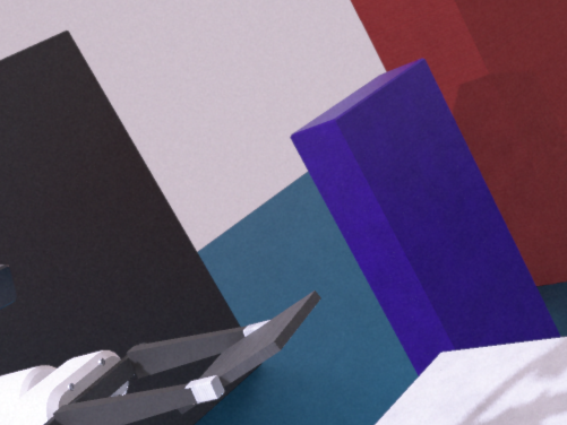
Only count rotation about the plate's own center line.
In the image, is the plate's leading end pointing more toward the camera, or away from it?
Toward
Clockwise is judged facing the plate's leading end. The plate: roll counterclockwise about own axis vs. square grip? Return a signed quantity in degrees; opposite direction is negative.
3
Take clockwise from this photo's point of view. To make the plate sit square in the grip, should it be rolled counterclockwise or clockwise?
Clockwise
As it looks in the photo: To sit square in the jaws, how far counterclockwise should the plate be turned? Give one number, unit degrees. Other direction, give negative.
-3
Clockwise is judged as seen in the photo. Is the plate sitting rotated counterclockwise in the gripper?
Yes
